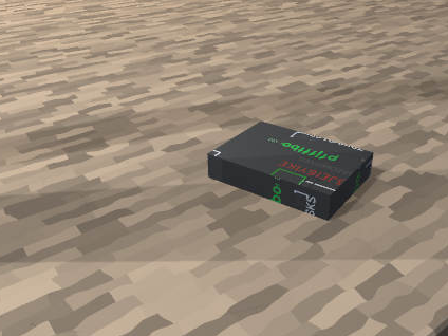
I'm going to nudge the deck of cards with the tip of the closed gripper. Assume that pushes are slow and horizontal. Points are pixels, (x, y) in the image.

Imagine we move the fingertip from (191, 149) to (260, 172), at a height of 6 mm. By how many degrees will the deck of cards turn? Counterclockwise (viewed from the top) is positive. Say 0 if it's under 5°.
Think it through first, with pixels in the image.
In the image, it goes mostly right.
The center of mass is at (290, 164). Projected to the push's height, it's at (290, 169).
The push's line passes below the center of mass.
Pushing right, below the center of mass, turns it counterclockwise.
Answer: 10
